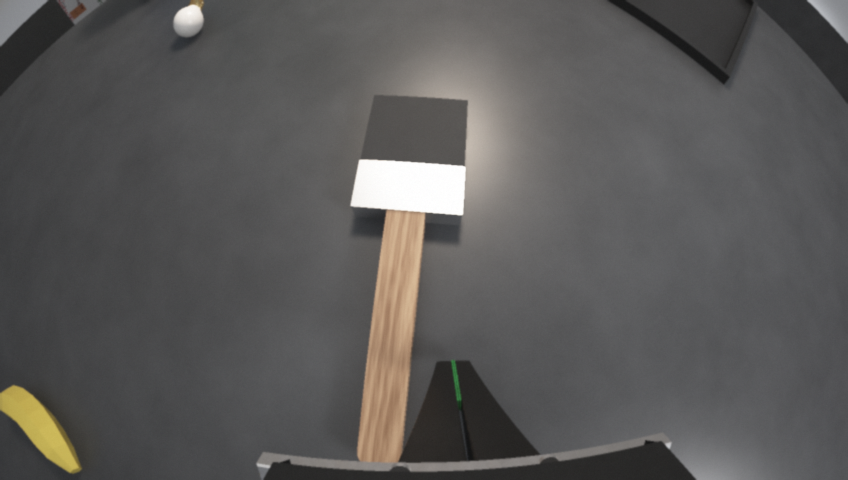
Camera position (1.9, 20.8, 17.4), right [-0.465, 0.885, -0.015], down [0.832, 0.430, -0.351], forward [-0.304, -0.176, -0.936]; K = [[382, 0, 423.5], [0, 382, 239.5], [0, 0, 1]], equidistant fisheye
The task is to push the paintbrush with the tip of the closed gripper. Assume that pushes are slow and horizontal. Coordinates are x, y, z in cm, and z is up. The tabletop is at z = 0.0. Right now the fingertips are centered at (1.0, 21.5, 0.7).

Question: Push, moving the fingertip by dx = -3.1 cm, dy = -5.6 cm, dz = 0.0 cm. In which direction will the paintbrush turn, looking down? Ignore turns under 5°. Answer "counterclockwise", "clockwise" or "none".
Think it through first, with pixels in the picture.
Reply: The push goes from (452, 364) to (376, 247).
In the picture, it goes mostly up.
The center of mass is at (406, 216).
The push's line passes left of the center of mass.
Pushing up, left of the center of mass, turns it clockwise.
Answer: clockwise

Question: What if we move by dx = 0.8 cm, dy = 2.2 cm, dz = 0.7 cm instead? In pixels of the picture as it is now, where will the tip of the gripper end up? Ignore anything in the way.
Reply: (493, 404)

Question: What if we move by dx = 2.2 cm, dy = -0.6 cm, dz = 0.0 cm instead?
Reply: (416, 403)

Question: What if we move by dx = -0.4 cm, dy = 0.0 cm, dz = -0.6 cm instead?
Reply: (456, 356)
